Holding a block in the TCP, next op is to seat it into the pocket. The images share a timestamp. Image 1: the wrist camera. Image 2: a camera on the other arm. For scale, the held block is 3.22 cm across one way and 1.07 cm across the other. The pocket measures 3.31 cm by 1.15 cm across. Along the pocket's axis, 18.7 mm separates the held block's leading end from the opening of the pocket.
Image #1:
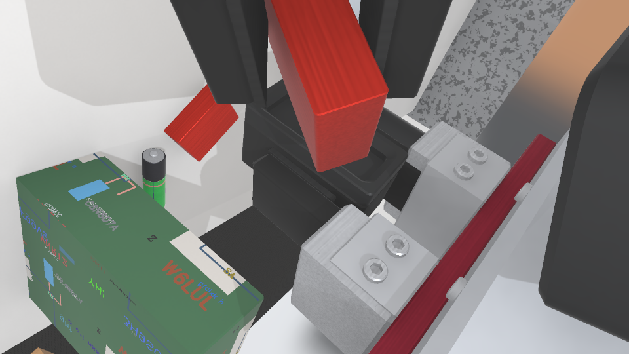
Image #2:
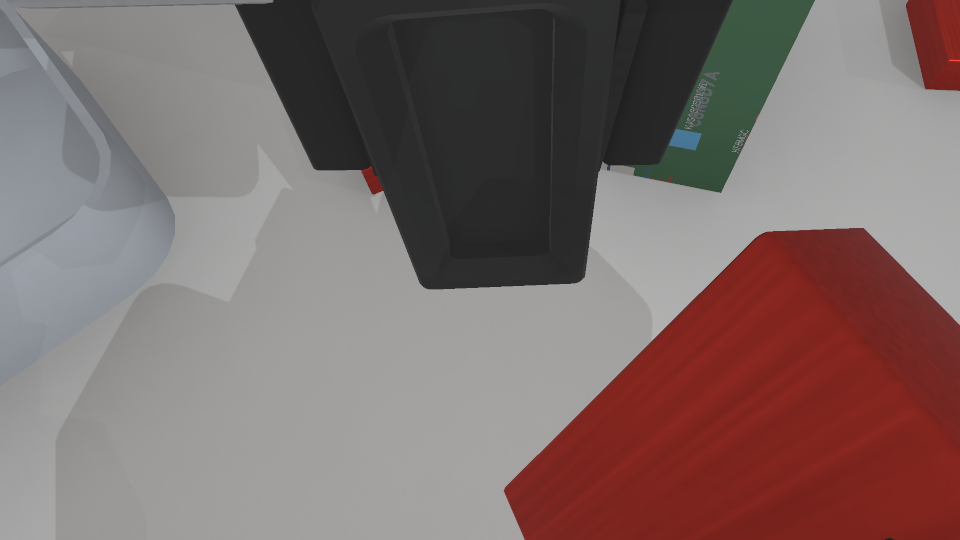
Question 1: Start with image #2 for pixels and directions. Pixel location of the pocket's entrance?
[488, 185]
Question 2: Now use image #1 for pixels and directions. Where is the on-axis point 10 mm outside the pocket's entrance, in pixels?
[336, 99]
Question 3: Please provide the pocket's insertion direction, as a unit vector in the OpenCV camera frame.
[-0.19, 0.59, 0.78]
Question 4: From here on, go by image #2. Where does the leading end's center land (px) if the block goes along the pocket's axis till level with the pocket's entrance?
[621, 173]
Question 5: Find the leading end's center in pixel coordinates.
[651, 381]
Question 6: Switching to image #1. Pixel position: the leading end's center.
[316, 94]
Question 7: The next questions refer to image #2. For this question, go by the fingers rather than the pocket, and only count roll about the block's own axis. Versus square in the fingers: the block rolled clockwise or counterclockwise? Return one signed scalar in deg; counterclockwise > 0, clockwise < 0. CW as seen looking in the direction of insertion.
18
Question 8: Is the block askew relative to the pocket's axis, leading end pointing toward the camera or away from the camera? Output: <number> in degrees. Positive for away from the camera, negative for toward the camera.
2
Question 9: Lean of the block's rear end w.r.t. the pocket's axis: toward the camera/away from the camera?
Toward
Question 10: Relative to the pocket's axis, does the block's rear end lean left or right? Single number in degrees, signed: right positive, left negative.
23
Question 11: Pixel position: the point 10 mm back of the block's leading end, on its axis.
[735, 516]
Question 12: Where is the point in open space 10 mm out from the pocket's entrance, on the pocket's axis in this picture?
[489, 285]
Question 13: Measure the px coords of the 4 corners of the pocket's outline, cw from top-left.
[382, 41], [557, 28], [551, 270], [449, 274]
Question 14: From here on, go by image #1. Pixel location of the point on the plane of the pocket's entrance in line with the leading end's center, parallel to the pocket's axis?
[301, 153]
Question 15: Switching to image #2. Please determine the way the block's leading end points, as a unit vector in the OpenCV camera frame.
[-0.39, -0.76, 0.52]
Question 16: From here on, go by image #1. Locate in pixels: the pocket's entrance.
[327, 128]
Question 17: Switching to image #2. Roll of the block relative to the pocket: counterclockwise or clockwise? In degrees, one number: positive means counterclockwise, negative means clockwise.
-31
